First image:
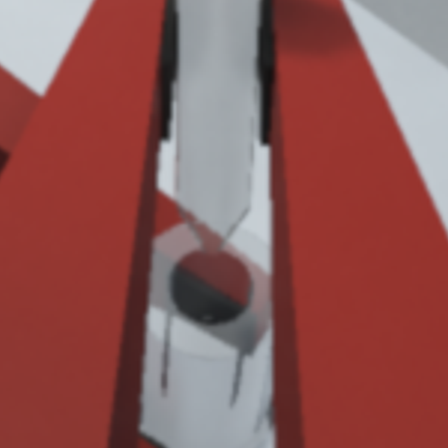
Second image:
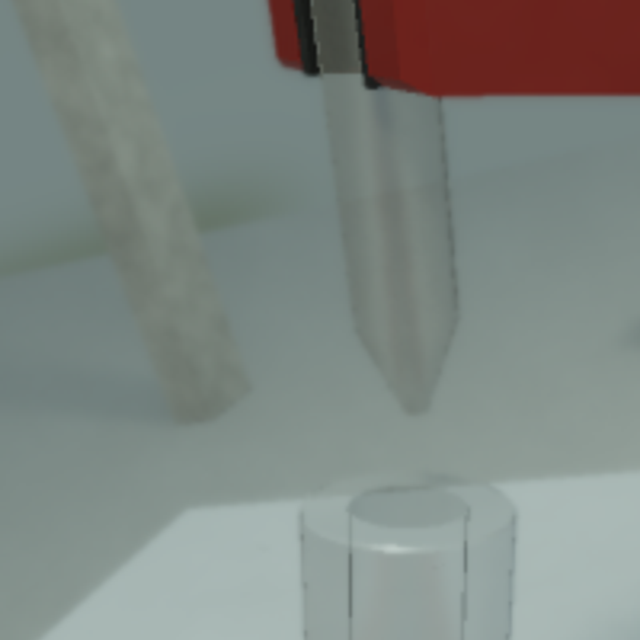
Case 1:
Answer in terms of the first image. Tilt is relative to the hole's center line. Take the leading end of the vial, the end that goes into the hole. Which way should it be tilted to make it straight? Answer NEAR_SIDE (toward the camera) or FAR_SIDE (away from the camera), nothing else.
FAR_SIDE

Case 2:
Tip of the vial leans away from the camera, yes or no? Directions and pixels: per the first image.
No

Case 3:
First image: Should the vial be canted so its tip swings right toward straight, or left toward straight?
Left

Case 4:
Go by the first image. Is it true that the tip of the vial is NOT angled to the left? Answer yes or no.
yes
